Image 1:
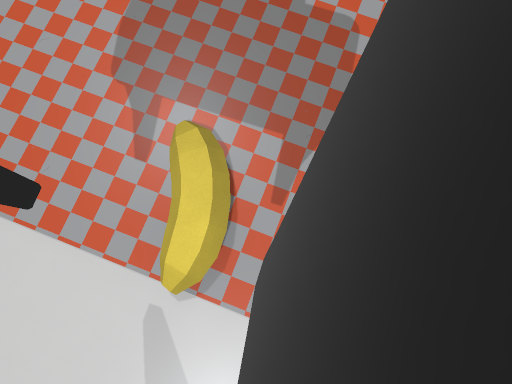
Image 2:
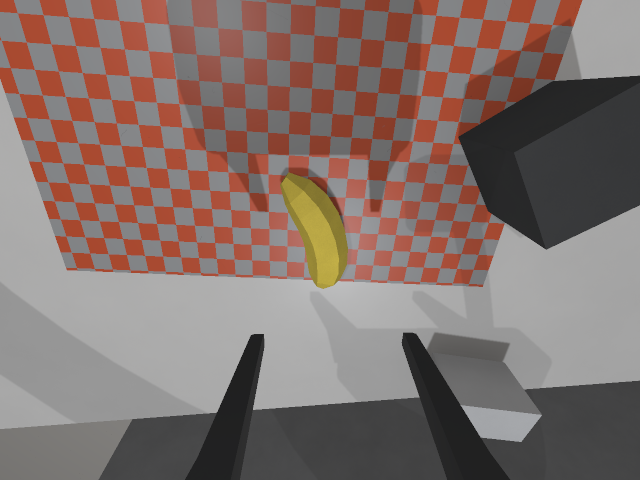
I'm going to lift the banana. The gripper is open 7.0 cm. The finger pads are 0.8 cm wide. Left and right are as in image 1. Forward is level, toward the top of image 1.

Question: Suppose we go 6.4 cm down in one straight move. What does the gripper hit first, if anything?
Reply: Nothing
